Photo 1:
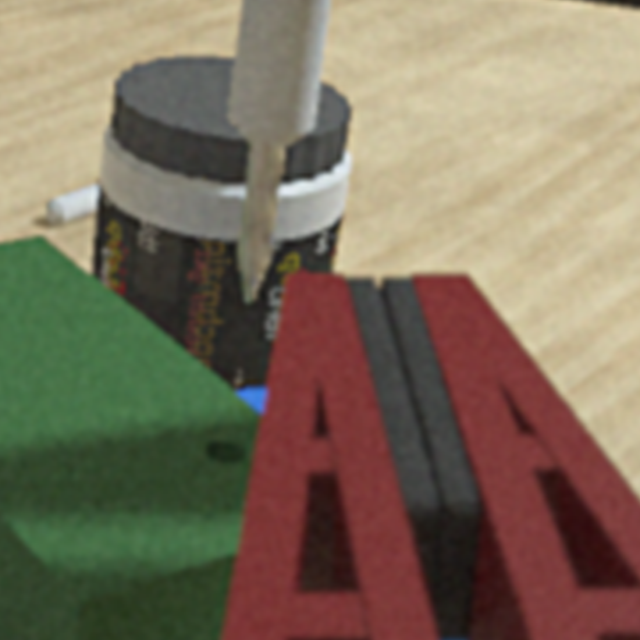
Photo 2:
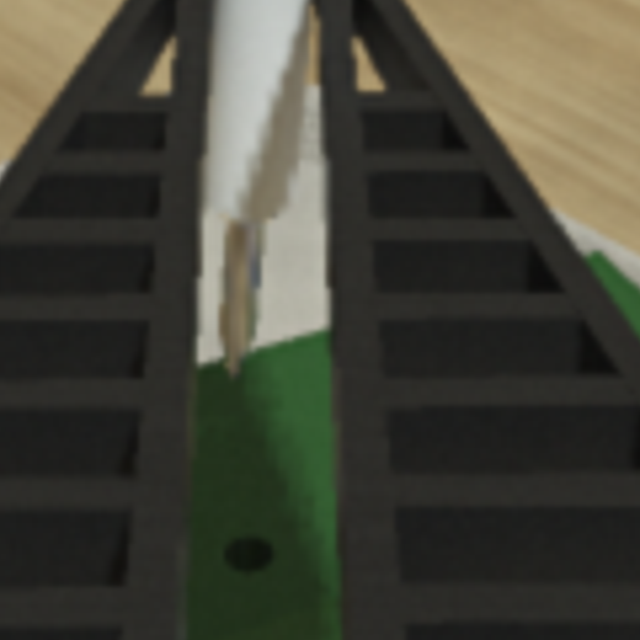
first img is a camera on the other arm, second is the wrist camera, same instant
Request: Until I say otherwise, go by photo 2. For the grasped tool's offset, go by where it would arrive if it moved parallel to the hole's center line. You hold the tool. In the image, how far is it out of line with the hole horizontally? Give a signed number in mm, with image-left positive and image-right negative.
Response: +1 mm
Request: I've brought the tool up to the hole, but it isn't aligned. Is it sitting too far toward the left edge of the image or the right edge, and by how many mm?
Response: The left edge, 1 mm
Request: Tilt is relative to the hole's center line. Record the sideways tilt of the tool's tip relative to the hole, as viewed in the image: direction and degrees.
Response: Left, 4°
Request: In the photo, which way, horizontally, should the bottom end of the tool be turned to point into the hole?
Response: Right
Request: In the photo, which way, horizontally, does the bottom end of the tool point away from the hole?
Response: Left
